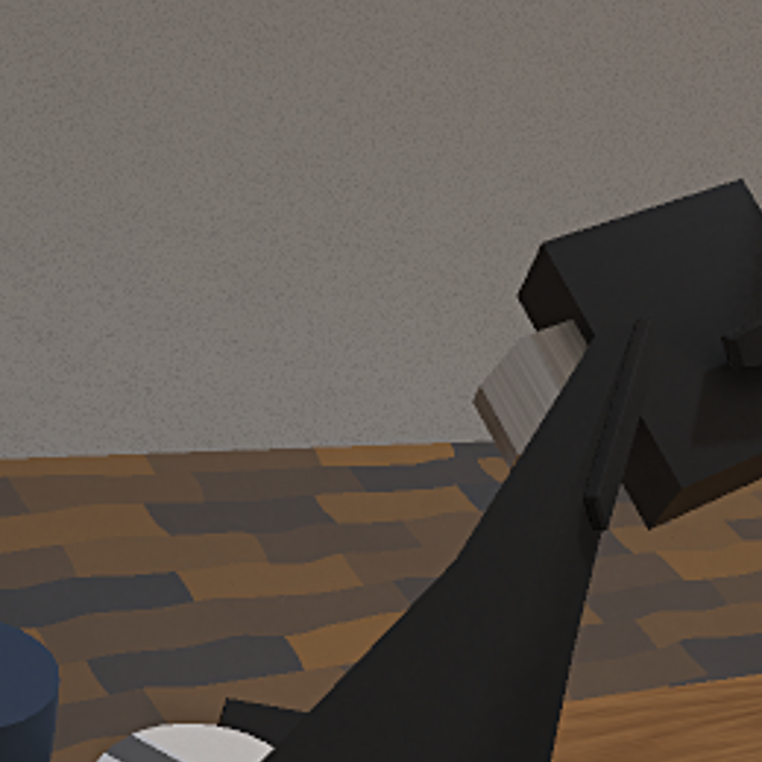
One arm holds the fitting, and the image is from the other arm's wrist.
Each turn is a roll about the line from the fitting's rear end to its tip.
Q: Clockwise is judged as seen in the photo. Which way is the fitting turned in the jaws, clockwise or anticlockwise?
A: anticlockwise
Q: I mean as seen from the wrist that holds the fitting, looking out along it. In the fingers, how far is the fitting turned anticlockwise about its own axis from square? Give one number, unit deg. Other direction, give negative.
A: -28
